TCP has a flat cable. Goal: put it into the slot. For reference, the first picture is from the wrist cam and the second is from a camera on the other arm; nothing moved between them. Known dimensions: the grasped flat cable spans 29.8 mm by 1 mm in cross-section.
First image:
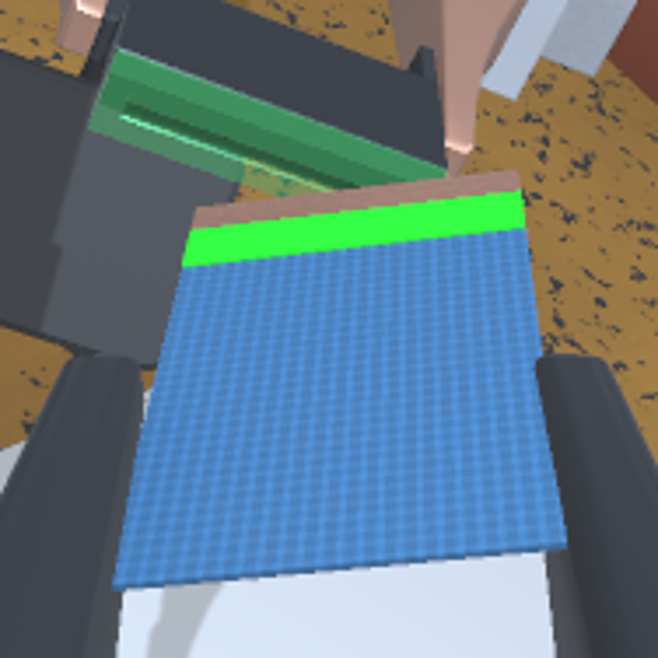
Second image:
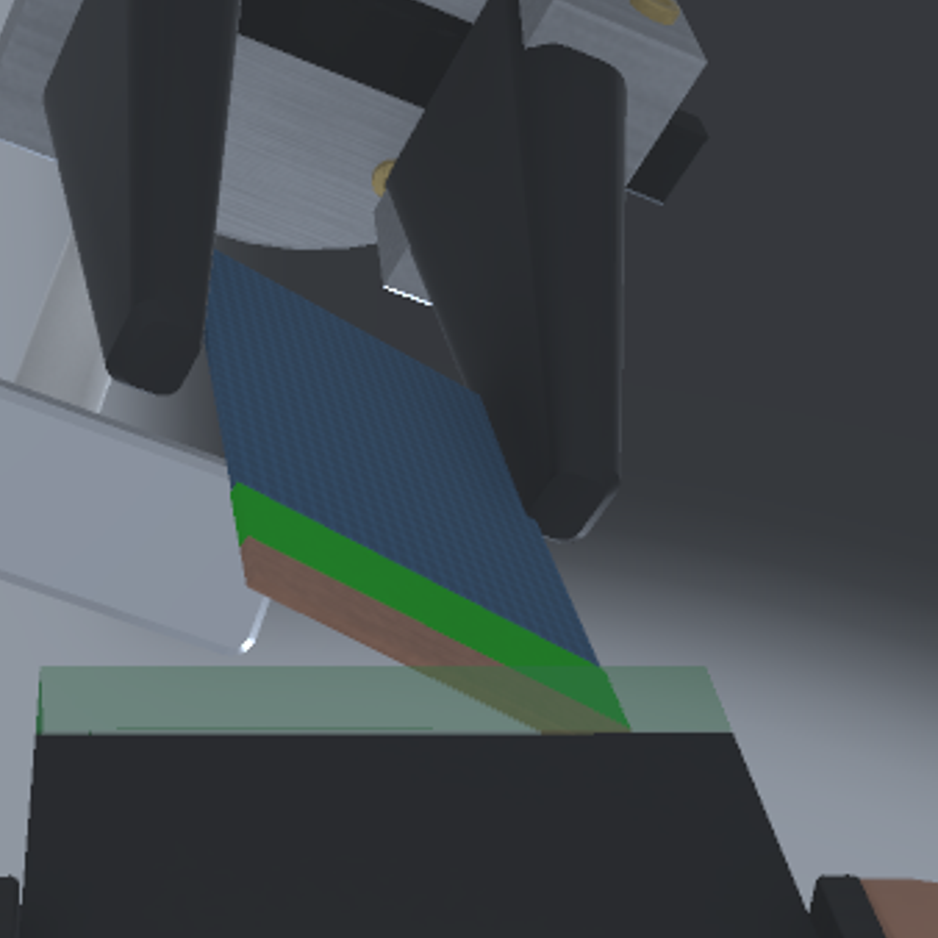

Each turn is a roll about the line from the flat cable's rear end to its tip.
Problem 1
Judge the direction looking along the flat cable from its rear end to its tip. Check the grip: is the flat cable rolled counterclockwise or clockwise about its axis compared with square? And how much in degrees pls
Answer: counterclockwise, 9°

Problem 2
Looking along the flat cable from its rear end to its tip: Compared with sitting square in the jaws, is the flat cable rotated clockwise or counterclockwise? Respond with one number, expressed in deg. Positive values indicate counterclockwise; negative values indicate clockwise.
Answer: 9

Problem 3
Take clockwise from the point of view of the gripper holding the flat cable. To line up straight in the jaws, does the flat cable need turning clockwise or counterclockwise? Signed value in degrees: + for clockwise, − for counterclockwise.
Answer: 9

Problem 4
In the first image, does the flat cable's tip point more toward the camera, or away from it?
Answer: away
